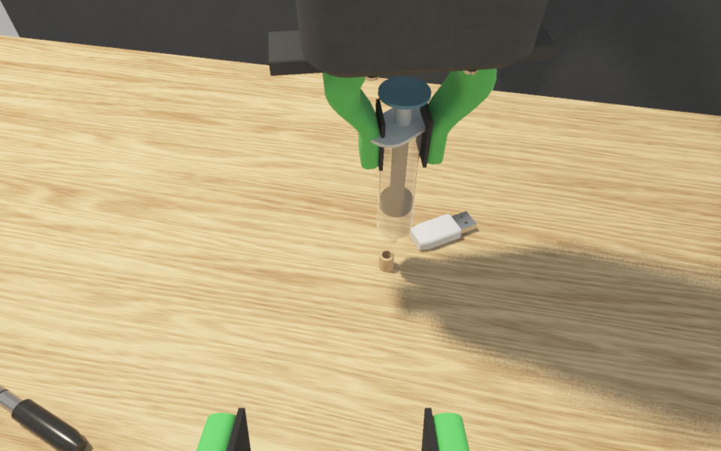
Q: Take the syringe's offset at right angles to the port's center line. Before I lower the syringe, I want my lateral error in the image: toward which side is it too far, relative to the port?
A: The right.
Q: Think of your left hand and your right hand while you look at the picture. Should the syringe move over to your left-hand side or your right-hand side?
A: It should move over to the left-hand side.
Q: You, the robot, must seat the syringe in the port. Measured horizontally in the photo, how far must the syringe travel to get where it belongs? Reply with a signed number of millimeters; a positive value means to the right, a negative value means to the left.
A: -2.9 mm
